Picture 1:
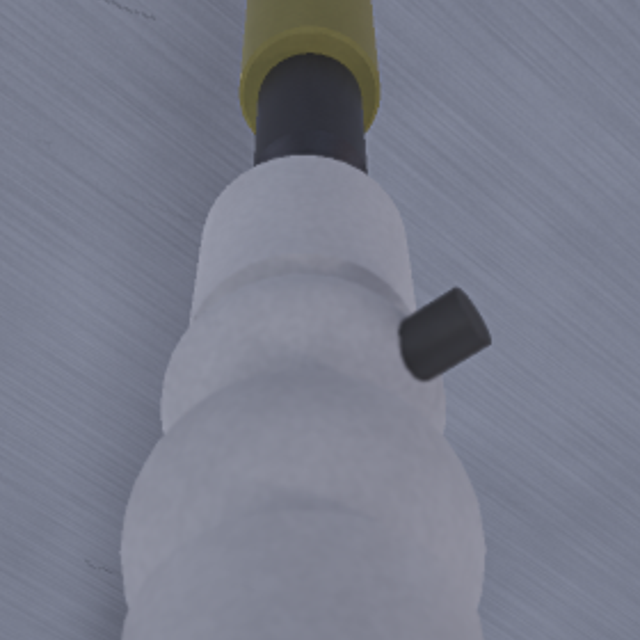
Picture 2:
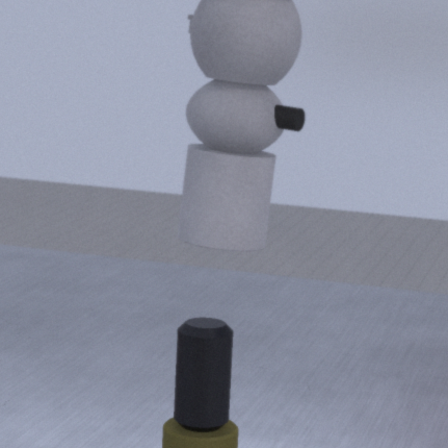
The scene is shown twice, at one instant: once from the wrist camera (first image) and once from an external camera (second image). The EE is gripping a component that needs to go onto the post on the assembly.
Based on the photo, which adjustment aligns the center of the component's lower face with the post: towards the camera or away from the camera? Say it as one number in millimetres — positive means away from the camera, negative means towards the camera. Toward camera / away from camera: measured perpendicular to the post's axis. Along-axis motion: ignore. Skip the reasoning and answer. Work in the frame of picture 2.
-2

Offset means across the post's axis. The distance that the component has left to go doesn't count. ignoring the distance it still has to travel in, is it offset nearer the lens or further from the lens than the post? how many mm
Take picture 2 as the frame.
further from the lens, 2 mm

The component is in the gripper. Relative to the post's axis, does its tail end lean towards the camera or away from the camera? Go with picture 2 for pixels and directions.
Away

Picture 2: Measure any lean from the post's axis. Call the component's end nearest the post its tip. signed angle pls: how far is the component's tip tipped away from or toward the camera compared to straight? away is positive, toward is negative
-2°

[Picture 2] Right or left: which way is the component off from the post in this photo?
It's off to the right.

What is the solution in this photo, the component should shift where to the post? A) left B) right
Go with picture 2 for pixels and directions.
A

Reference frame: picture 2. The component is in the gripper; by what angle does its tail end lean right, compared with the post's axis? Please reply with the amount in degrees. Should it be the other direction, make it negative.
+4

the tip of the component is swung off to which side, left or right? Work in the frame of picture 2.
left

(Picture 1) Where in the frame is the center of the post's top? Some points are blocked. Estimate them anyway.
[310, 190]

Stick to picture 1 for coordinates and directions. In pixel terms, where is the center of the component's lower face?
[304, 251]

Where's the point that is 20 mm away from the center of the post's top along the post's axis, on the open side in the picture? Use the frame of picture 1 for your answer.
[311, 281]

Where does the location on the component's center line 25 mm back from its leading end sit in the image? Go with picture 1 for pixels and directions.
[303, 374]

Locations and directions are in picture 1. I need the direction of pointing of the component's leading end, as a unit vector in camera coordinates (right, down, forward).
[0.00, -0.55, 0.84]

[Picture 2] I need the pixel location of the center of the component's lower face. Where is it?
[220, 242]

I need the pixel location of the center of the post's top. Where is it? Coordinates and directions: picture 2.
[205, 322]

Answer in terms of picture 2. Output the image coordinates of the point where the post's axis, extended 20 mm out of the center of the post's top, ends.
[209, 241]

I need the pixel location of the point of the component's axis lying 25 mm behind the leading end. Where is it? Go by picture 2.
[233, 140]

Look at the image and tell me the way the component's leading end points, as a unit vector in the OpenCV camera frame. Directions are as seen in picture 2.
[-0.12, 0.99, 0.12]

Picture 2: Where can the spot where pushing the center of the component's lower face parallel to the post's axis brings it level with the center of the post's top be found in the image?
[217, 321]

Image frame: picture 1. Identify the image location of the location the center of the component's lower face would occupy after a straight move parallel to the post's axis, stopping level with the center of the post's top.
[304, 164]

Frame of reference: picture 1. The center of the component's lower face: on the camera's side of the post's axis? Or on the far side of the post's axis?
Camera's side

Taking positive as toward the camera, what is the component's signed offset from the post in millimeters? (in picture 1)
+3 mm
